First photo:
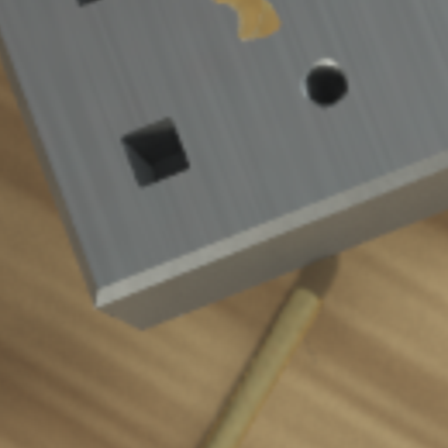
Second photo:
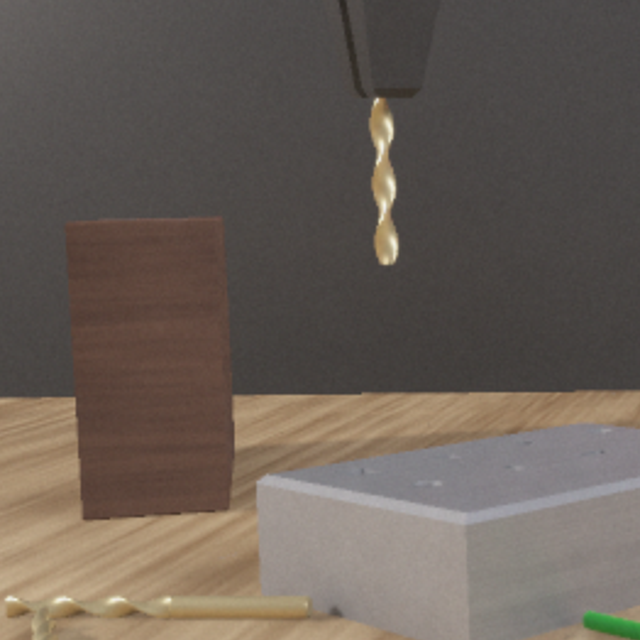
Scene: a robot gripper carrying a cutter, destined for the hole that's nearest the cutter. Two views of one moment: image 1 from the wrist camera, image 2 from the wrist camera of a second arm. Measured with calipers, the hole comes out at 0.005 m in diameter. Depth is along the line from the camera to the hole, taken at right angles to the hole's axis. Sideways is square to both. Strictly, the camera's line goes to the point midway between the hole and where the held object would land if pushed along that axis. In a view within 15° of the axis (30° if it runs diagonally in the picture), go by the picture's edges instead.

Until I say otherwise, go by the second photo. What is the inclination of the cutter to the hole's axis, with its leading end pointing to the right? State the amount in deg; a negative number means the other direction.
0

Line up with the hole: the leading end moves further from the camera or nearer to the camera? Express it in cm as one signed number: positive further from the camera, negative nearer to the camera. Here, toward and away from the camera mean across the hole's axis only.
+0.2

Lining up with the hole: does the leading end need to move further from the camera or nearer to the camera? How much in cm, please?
Further, 0.2 cm

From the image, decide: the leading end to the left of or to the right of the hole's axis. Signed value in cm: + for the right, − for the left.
-0.6

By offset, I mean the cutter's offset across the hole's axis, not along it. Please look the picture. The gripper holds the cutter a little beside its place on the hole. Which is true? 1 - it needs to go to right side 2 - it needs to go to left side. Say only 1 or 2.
1
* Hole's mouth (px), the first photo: (325, 83)
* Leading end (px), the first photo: (258, 27)
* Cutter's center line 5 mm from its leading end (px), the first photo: (248, 11)
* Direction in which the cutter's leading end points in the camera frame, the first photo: [0.06, 0.00, 1.00]
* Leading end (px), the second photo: (387, 263)
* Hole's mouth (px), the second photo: (426, 484)
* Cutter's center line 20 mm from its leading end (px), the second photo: (382, 155)
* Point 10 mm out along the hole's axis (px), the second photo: (424, 432)
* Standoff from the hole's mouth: 4.2 cm
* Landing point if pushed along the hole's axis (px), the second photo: (396, 487)
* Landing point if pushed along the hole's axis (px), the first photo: (324, 133)
